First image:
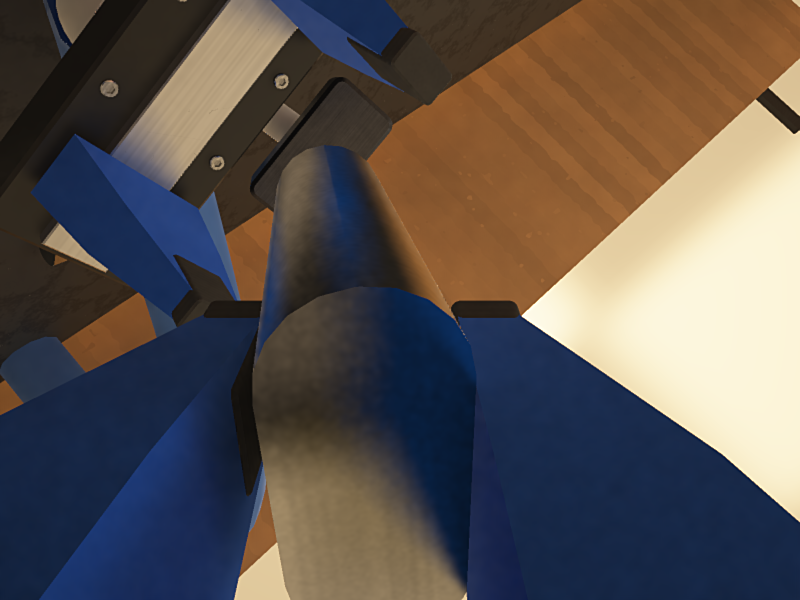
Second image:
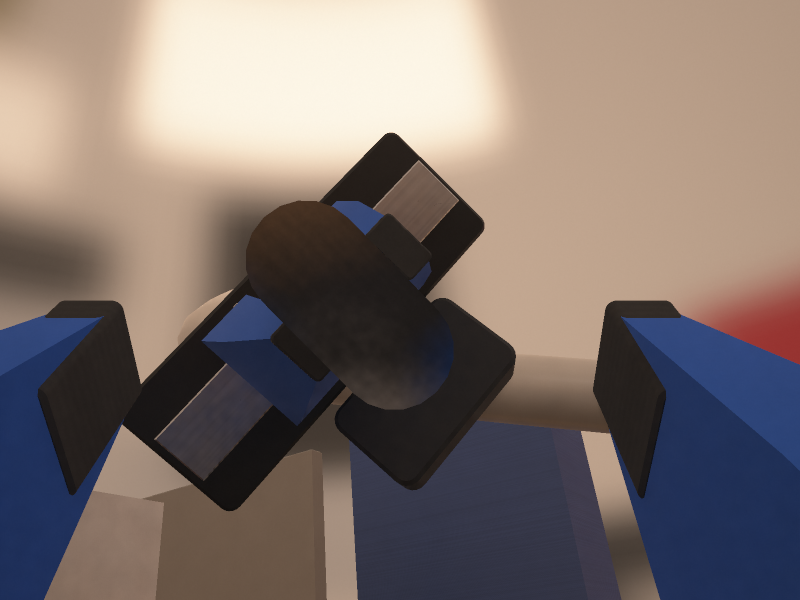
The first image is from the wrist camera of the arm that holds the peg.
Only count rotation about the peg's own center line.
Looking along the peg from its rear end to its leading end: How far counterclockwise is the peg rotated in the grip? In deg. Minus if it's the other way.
3
